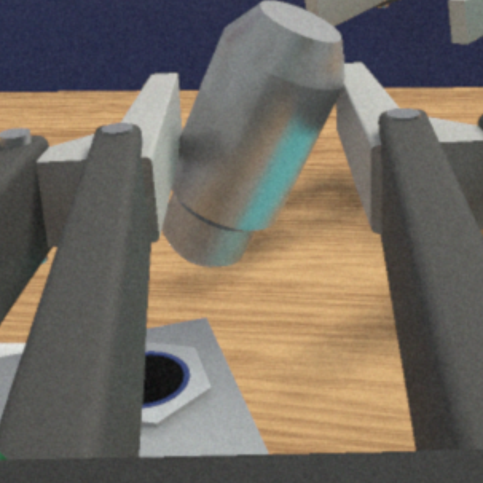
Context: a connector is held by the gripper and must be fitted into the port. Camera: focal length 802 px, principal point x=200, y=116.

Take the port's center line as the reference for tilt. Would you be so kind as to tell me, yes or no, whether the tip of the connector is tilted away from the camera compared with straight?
Yes
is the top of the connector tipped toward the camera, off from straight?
yes
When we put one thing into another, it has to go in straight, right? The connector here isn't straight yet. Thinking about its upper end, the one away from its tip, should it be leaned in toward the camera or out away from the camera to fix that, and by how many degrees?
Out away from the camera, 11.2 degrees.
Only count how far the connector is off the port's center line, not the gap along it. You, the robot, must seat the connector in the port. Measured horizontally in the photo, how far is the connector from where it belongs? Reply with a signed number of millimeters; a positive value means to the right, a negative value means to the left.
+14.3 mm
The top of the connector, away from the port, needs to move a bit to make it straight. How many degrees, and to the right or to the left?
23.8° to the left
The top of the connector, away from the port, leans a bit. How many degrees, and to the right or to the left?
23.8° to the right
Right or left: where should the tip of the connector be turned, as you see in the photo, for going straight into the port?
right
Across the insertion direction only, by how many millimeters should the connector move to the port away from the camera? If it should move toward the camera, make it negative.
+10.6 mm
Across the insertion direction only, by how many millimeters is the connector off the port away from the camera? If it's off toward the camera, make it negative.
-10.6 mm
